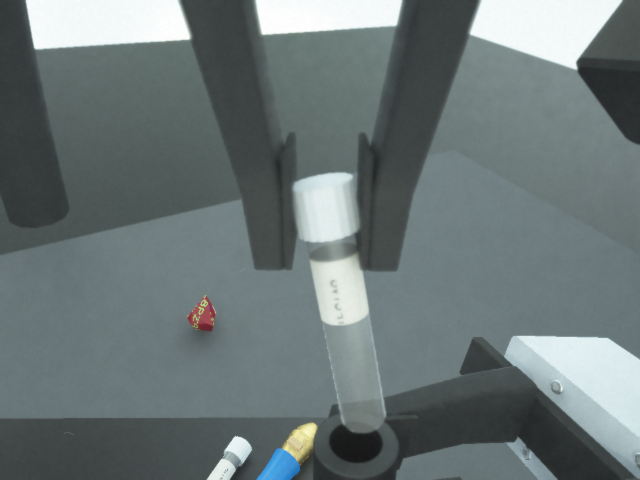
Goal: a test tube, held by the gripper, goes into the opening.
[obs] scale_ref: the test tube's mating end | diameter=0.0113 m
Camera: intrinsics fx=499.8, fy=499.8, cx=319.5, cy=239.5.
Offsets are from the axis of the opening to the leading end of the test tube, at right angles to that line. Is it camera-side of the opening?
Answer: No.

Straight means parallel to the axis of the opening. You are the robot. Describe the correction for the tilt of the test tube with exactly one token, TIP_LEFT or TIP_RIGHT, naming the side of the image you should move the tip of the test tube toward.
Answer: TIP_LEFT

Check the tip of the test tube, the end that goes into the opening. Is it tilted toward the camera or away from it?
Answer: Toward the camera

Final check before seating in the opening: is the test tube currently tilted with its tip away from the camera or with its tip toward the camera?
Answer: It is tilted with its tip 3° toward the camera.
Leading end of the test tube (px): (364, 419)
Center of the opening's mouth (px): (355, 441)
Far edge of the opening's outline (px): (356, 421)
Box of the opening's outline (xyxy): [328, 421, 382, 463]
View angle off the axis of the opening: 44°
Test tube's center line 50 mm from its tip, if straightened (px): (373, 241)
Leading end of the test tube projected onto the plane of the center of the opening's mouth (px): (363, 431)
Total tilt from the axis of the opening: 11°
